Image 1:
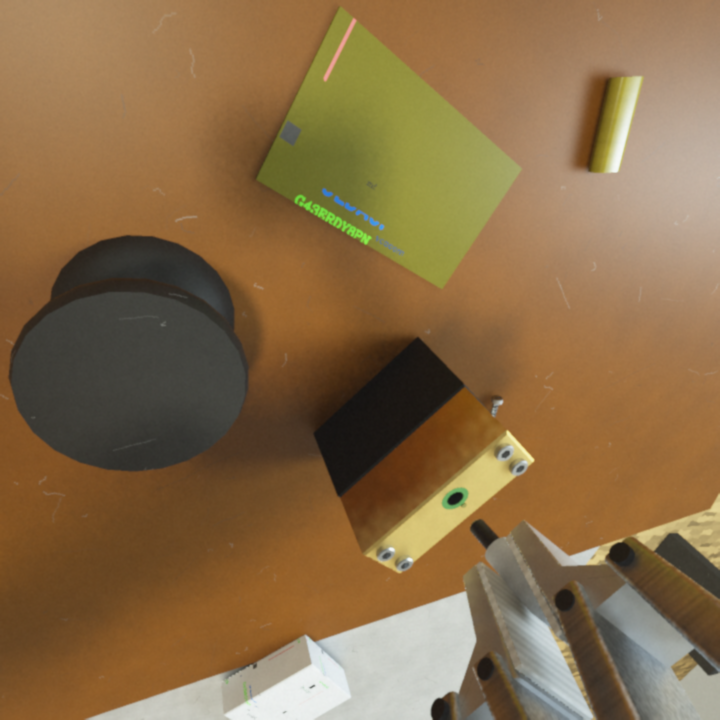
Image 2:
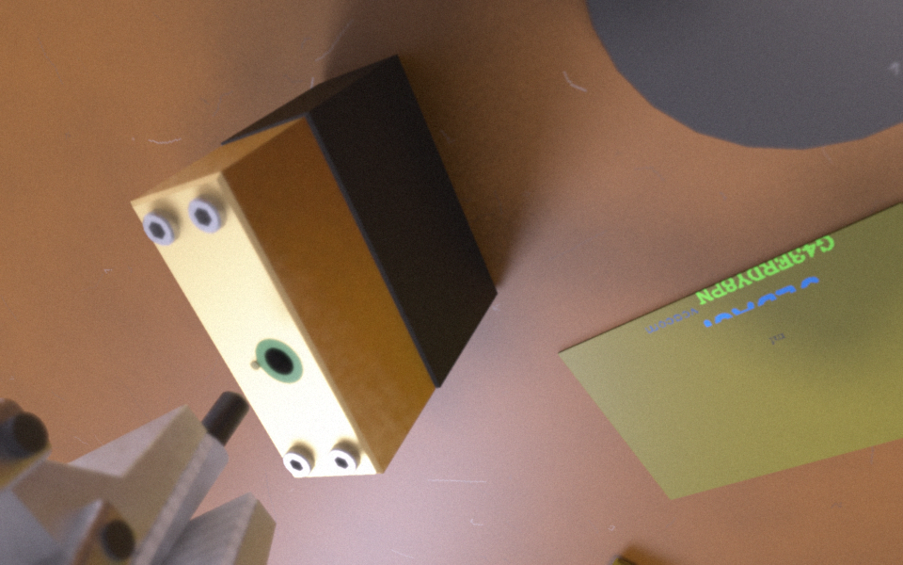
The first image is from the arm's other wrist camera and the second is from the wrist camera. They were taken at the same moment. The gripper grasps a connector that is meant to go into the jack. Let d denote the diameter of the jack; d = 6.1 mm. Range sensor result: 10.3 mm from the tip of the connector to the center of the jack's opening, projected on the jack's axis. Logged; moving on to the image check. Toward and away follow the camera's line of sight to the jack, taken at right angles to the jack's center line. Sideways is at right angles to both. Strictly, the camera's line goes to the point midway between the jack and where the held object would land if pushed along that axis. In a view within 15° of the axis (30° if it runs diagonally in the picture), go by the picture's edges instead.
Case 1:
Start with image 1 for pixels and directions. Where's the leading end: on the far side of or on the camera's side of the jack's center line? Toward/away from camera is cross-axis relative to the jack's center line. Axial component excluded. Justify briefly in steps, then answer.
Image 1: leading end at (475, 524), jack at (455, 498)
Image 2: leading end at (237, 399), jack at (279, 361)
Let g be the gap along the axis, d the offset away from image 1's camera, and s the offset to the right in image 1
s ≈ 0.8 mm
In image 1 it looks 9.8 mm out along the axis: 0.83 g + 0.57 d = 9.8
In image 2 it looks -0.9 mm across the axis (right is positive): -0.63 d + 0.78 s = -0.9
Solving: g = 10.1 mm, d = 2.4 mm
Answer: Far side
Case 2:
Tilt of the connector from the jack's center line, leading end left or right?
Left
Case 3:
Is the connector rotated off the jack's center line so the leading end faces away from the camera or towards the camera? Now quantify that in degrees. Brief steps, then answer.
If it were straight, the connector would be seen about 59° from end-on
It's seen about 57° from end-on
Its tail end leans 59 - 57 = 2° towards the camera, so its leading end points away from the camera
Answer: 2° away
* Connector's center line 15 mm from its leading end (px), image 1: (506, 559)
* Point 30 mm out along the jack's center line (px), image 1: (507, 575)
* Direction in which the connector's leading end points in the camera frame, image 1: [-0.39, -0.40, 0.83]
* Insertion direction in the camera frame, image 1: [-0.31, -0.49, 0.81]
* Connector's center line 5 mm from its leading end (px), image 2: (222, 420)
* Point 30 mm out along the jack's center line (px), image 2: (171, 478)
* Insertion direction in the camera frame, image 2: [0.36, -0.50, 0.78]
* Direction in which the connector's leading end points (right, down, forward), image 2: [0.30, -0.60, 0.74]
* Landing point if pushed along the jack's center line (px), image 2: (270, 364)
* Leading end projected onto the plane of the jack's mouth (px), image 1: (459, 500)
